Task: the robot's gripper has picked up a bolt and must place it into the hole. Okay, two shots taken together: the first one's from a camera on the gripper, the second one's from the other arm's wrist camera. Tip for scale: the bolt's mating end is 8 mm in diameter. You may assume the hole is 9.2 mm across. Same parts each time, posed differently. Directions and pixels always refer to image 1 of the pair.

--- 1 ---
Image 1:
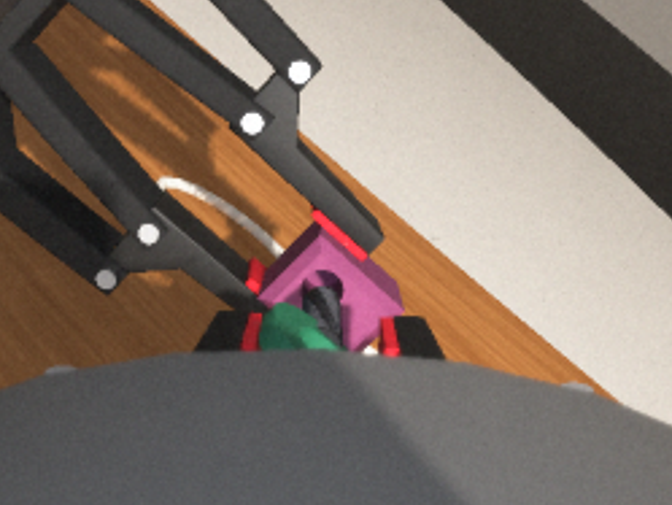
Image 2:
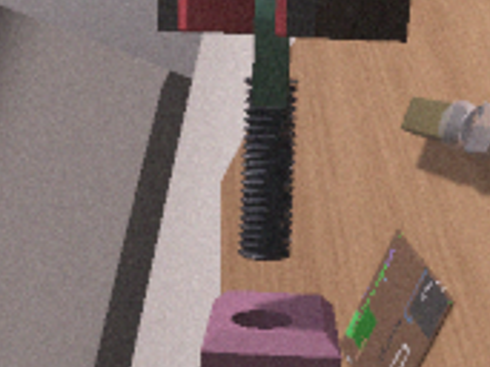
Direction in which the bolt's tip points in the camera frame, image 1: [0.02, -0.05, 1.00]

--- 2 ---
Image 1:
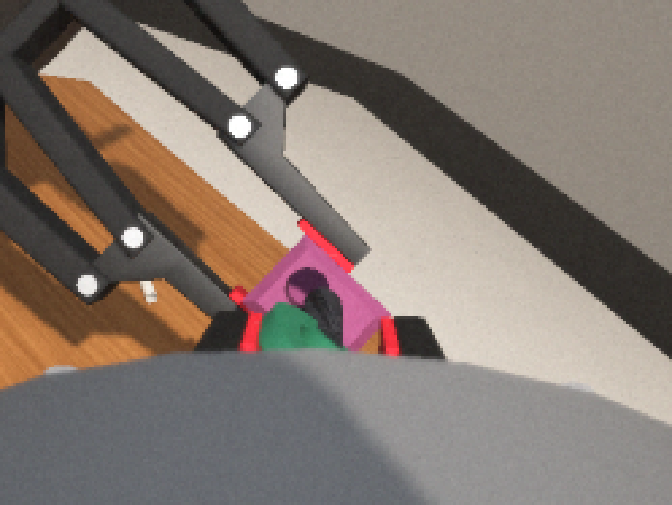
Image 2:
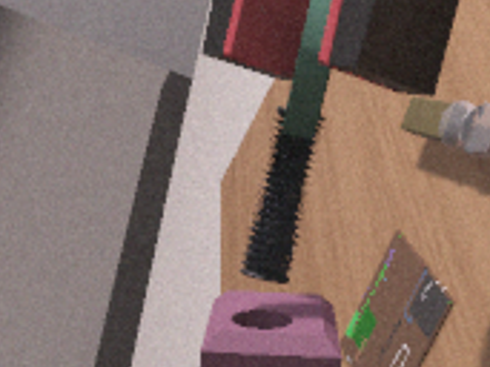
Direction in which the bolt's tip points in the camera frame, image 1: [0.02, -0.04, 1.00]

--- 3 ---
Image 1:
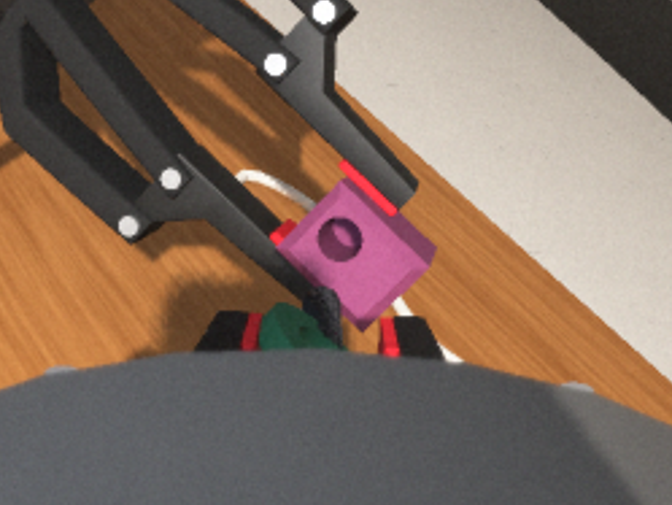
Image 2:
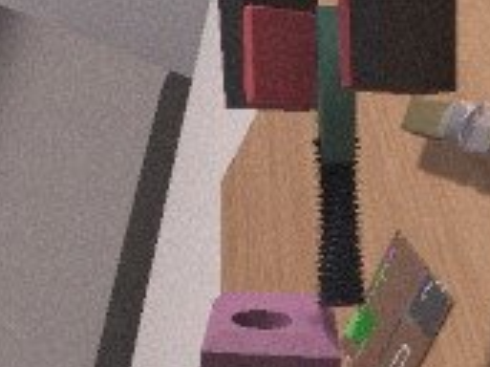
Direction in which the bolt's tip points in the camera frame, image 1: [0.02, -0.05, 1.00]

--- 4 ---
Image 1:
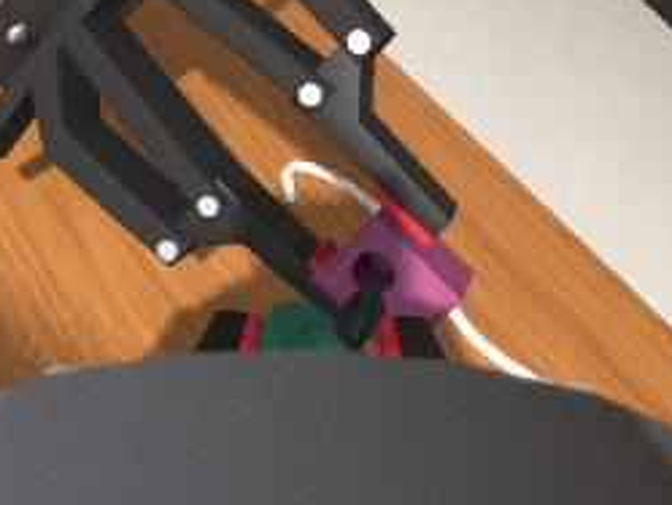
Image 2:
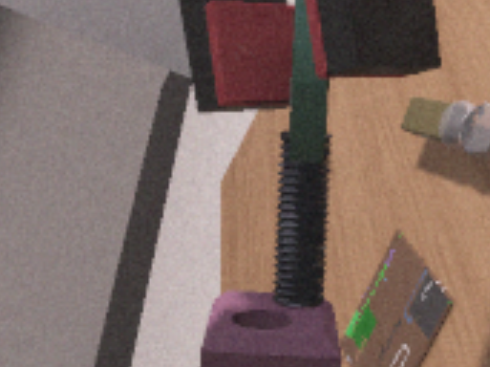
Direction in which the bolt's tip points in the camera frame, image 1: [0.28, -0.04, 0.96]
